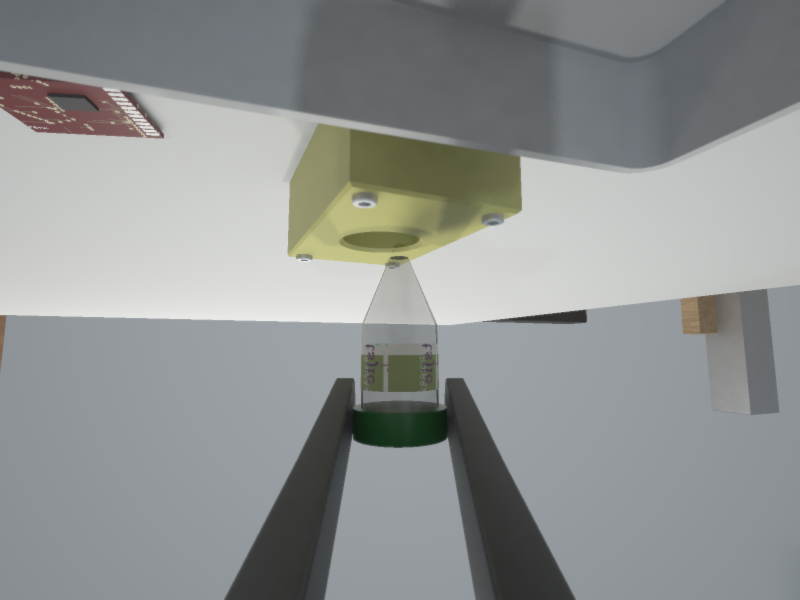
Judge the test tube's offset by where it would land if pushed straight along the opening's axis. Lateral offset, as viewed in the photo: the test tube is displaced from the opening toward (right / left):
Right

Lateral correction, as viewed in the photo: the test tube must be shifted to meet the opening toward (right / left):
Left

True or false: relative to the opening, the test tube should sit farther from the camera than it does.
True
